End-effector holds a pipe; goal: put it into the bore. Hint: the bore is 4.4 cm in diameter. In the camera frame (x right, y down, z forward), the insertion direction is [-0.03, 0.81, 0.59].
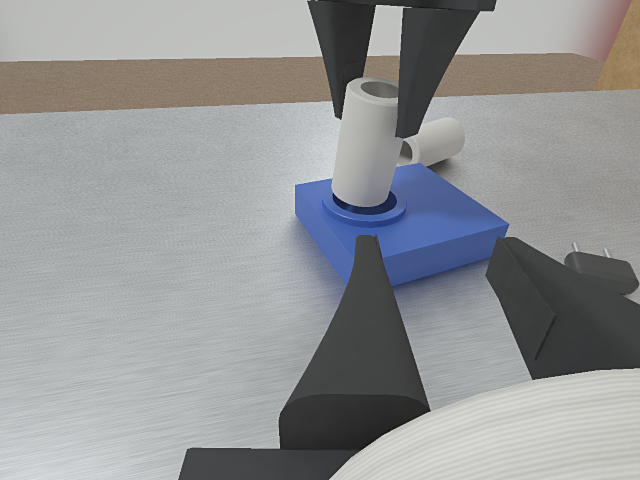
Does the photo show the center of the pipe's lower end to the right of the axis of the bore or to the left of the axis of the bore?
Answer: Left
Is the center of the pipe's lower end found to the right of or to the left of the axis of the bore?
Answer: Left
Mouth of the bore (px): (364, 197)
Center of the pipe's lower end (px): (359, 189)
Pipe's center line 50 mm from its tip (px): (374, 120)
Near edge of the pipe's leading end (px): (357, 206)
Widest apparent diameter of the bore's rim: 65 px
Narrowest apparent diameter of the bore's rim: 32 px
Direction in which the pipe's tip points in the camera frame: [-0.11, 0.74, 0.67]
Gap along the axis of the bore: 5 mm
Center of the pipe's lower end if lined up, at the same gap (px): (365, 191)
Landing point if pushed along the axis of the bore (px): (359, 195)
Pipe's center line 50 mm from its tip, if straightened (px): (367, 116)
